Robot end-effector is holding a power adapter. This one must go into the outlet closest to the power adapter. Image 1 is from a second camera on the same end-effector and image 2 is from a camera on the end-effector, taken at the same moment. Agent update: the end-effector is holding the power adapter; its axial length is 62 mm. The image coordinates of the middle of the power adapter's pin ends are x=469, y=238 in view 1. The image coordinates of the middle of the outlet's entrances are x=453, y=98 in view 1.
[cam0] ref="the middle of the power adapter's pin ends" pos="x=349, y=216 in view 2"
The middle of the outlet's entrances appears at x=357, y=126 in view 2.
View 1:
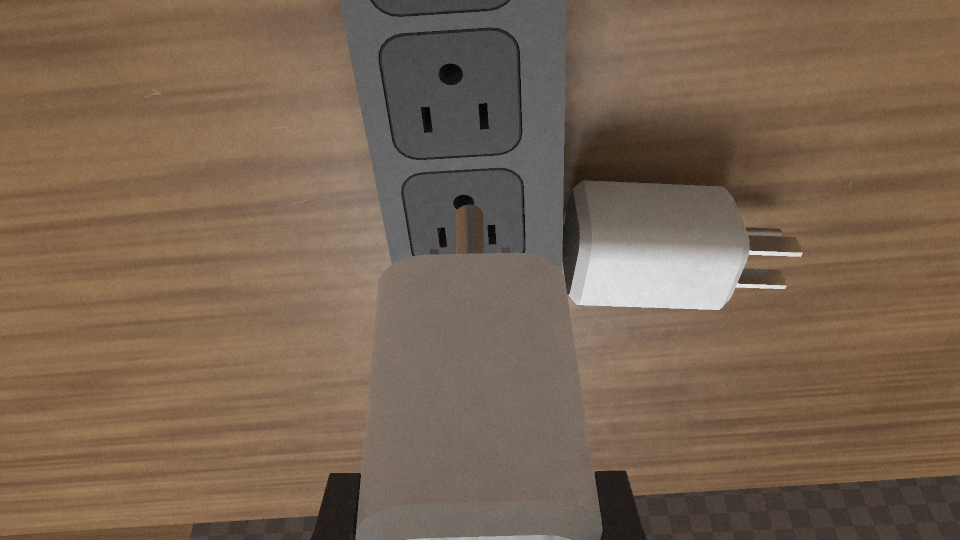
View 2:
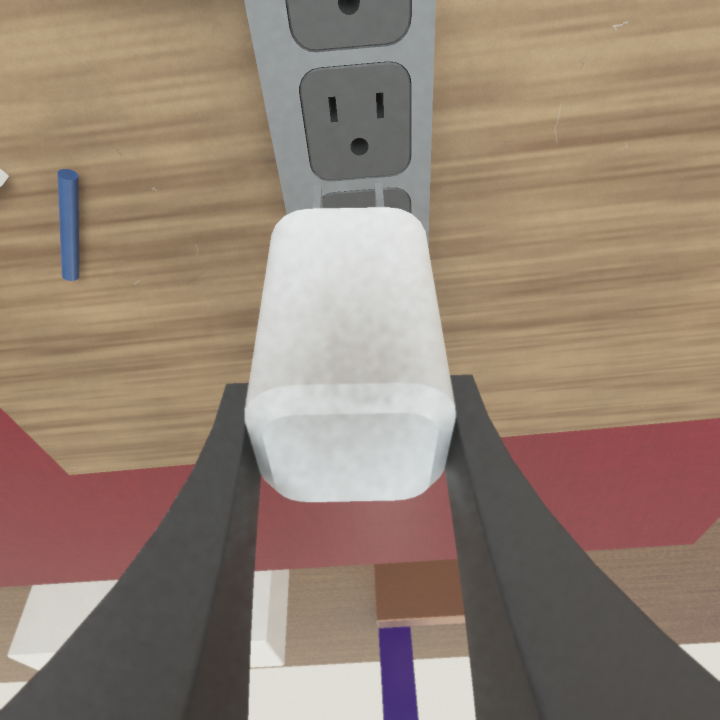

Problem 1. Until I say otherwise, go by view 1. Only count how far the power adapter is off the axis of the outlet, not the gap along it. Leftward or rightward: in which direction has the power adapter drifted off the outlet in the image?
Rightward

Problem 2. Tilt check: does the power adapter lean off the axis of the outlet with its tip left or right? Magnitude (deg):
1° left

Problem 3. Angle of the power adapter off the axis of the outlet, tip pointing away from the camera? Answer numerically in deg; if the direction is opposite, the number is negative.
0

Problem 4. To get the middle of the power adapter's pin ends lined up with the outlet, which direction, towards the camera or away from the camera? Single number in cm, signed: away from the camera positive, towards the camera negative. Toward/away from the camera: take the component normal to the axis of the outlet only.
-0.06

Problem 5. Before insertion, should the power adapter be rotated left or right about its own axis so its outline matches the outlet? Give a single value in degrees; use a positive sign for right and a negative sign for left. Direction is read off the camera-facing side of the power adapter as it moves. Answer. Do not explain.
-3

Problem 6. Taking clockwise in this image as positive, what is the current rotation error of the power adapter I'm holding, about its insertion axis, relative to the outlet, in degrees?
+3°
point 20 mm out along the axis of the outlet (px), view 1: x=452, y=152
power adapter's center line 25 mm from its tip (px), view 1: x=473, y=347
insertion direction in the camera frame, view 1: [-0.01, -0.70, 0.71]
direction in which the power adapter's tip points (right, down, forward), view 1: [-0.03, -0.70, 0.71]
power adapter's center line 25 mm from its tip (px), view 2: x=349, y=292
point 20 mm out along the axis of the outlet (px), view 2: x=360, y=162
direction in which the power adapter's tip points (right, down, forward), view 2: [-0.02, -0.75, 0.66]
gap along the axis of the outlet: 4.47 cm
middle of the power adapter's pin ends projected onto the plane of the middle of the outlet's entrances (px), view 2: x=345, y=124
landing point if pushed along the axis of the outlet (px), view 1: x=468, y=100
